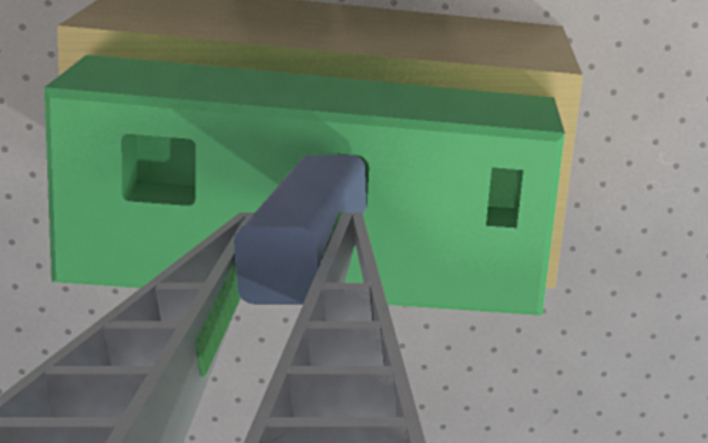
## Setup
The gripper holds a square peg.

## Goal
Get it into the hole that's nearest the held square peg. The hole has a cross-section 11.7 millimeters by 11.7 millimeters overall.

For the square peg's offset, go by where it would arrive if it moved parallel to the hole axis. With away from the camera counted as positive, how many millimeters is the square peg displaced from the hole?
-1.1 mm
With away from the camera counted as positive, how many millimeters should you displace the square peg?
1.1 mm
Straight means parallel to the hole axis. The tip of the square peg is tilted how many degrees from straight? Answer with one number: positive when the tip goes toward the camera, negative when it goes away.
-3°
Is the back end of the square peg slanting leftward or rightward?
It slants leftward.
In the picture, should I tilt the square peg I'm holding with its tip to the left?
Yes
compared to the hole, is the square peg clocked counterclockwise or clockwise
counterclockwise
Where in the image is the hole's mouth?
(334, 184)
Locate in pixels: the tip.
(332, 186)
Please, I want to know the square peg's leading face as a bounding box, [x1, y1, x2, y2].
[297, 154, 366, 218]
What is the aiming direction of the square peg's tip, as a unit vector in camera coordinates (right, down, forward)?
[0.00, -0.27, 0.96]
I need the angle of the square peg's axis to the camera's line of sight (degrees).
19°
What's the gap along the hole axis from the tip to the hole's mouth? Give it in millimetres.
4.2 mm
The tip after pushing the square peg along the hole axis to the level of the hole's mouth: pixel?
(335, 178)
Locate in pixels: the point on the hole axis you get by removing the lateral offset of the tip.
(332, 192)
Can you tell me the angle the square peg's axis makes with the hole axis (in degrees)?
7°
